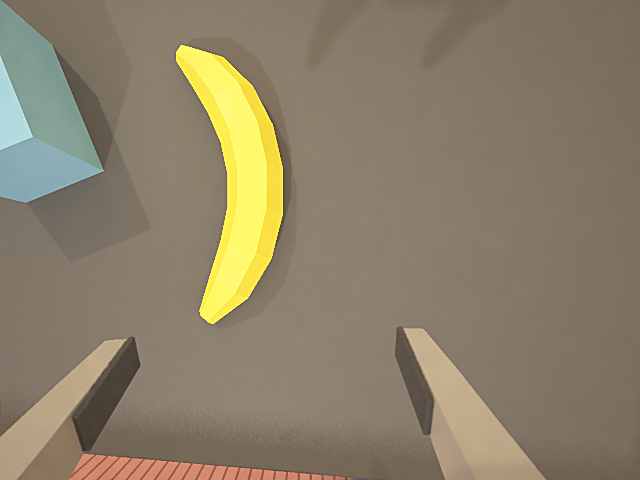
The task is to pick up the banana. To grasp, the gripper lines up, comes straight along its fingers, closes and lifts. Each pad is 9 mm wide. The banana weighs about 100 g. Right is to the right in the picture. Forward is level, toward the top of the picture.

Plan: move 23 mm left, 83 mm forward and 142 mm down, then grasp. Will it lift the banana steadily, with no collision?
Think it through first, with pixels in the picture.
Open fingertips: [204, 168] and [305, 166]
Their height above the table: 6 mm
Way in: clear.
The fingers overlap it by 27 mm from their tips.
Width at the pads: 34 mm
Once gripped, the pads press on it about 5° from head-on.
Weight: about 100 g
Center of mass: [239, 173]
The pads can hold that.
Answer: Yes

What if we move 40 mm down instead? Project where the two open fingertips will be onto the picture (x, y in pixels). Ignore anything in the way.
[188, 327] and [369, 320]

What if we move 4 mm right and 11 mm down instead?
[168, 342] and [398, 333]

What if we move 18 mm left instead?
[64, 351] and [325, 341]

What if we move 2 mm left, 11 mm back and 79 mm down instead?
[209, 338] and [349, 332]

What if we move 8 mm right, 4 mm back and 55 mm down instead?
[221, 331] and [383, 325]
